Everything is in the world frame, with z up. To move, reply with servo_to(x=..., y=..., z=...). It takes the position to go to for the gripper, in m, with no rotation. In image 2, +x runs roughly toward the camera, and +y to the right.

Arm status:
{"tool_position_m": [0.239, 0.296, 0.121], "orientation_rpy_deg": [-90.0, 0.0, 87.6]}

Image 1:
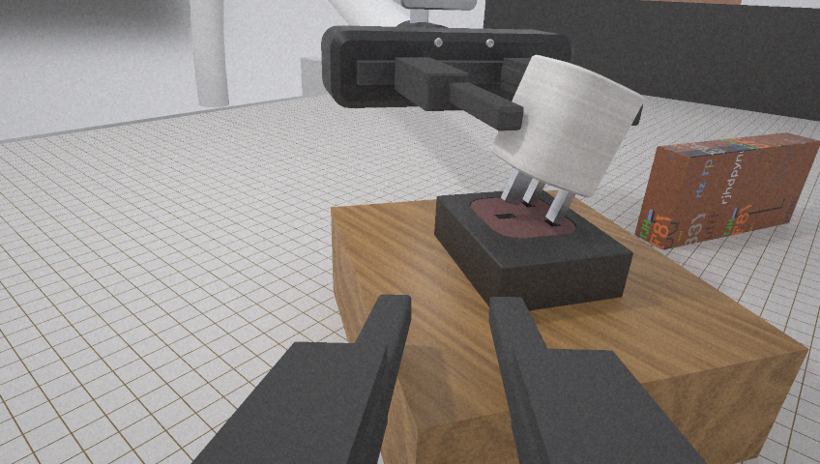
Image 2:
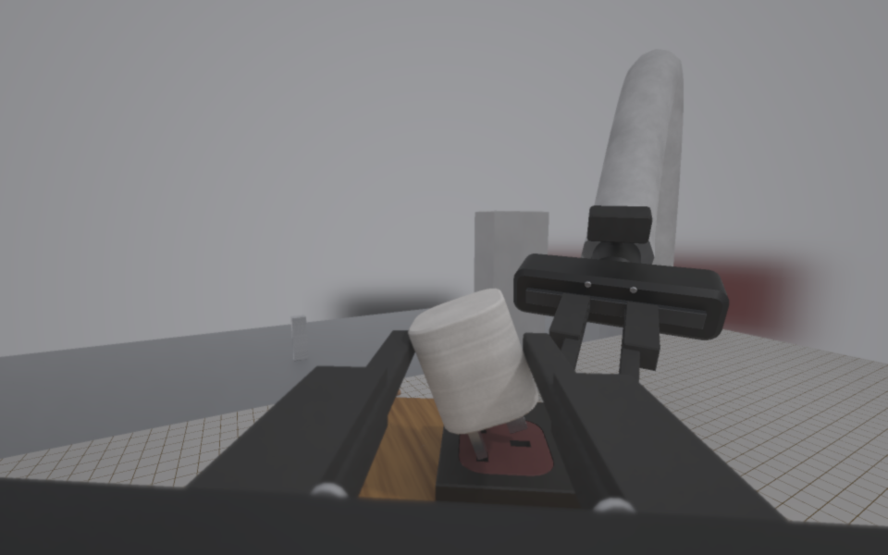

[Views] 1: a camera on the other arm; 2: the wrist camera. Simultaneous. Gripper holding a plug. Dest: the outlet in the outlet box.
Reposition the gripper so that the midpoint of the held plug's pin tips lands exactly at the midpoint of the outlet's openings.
servo_to(x=0.239, y=0.296, z=0.117)

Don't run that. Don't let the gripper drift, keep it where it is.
servo_to(x=0.239, y=0.296, z=0.121)

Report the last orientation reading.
[-90.0, 0.0, 87.6]
